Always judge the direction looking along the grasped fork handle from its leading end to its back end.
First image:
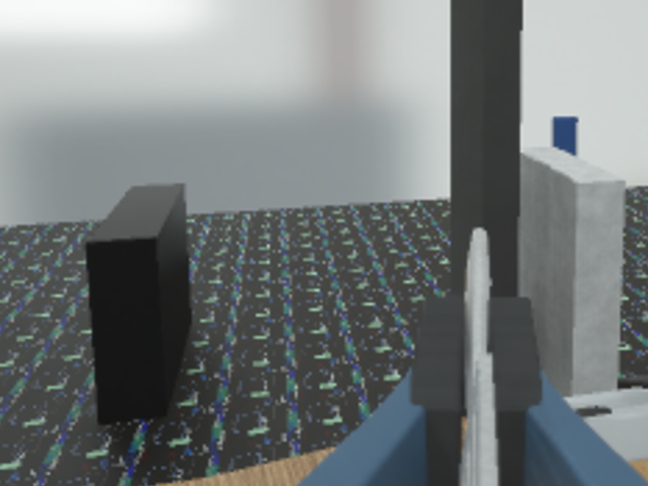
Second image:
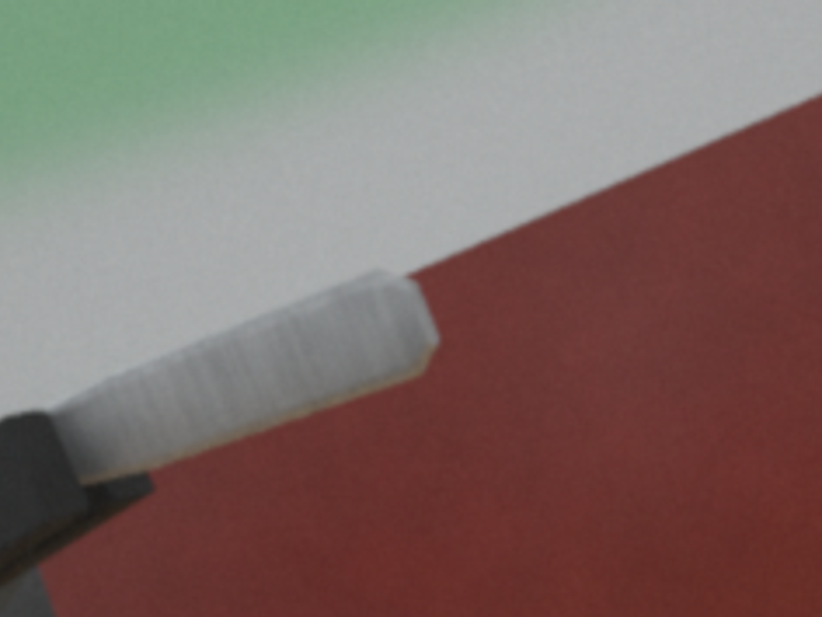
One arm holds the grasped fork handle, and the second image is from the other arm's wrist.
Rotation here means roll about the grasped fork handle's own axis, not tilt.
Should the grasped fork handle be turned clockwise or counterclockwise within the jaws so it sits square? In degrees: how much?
Clockwise, 9 degrees

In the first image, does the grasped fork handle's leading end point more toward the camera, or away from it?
Away
